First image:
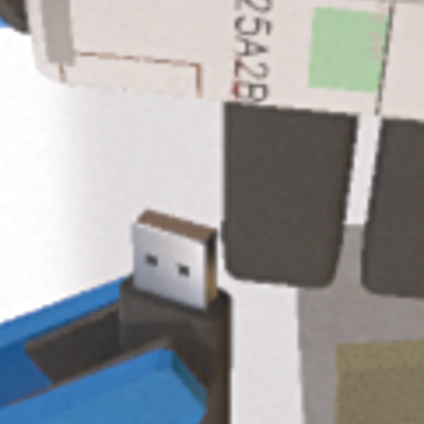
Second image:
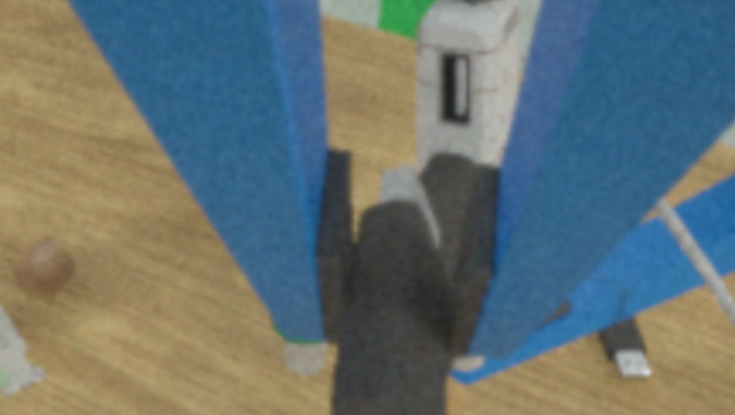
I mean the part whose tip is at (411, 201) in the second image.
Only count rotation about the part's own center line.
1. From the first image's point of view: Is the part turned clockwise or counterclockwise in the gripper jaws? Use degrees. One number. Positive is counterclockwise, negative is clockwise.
-23.5
